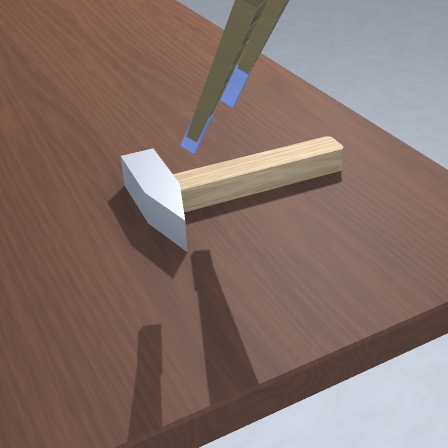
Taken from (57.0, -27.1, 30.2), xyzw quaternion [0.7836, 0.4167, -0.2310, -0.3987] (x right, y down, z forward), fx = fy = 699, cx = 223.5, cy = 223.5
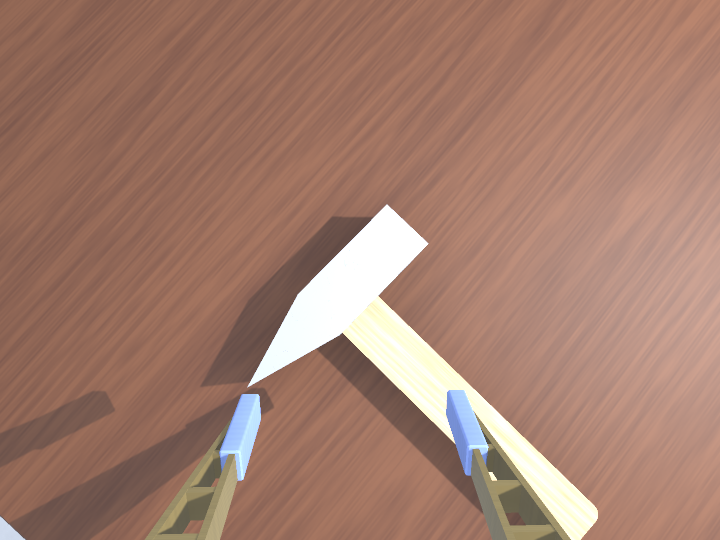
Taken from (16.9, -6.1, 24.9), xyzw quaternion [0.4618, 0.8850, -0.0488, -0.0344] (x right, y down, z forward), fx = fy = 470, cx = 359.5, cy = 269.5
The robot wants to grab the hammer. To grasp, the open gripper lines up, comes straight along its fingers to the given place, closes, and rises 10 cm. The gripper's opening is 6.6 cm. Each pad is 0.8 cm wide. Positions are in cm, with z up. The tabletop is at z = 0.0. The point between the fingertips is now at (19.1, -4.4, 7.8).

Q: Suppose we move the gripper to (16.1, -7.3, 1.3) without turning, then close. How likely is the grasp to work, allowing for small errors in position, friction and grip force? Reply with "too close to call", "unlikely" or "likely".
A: too close to call
